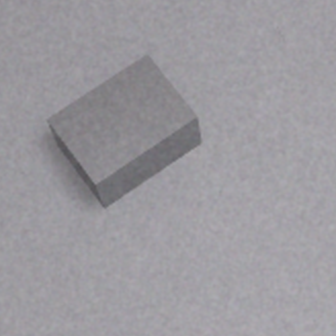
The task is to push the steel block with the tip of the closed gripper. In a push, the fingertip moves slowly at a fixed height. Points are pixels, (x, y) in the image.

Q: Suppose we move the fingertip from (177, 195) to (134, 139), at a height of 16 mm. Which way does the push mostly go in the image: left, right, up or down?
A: up

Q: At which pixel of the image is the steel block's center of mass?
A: (126, 131)

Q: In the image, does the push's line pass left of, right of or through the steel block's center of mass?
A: Through it

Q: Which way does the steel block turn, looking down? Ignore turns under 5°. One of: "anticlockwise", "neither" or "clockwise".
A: neither
